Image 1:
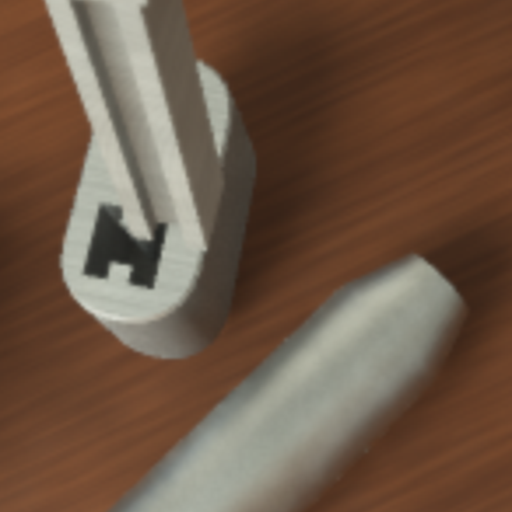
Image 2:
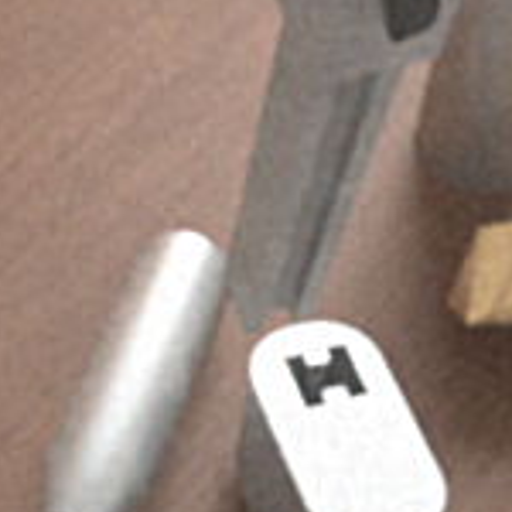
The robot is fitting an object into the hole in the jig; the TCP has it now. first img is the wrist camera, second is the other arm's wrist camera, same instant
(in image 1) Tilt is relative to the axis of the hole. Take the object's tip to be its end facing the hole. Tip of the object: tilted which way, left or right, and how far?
3.4° to the left
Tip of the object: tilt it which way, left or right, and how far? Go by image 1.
3.4° to the right
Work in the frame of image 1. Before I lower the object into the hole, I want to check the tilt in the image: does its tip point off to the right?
No
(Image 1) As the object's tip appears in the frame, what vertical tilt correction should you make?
Tip tilted up
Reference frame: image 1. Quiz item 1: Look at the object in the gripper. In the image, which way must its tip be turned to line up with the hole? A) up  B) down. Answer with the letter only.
A
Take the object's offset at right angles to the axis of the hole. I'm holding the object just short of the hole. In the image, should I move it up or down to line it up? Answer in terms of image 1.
up
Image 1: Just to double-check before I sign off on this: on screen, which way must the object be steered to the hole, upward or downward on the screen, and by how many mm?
Upward, 3.2 mm
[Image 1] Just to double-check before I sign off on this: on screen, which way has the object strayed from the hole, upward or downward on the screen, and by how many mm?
Downward, 3.2 mm
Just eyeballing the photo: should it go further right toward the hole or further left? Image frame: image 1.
It should go further left.
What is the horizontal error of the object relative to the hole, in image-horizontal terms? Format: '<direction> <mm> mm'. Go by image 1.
right 14.5 mm
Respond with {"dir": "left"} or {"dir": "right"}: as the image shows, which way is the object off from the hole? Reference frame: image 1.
{"dir": "right"}
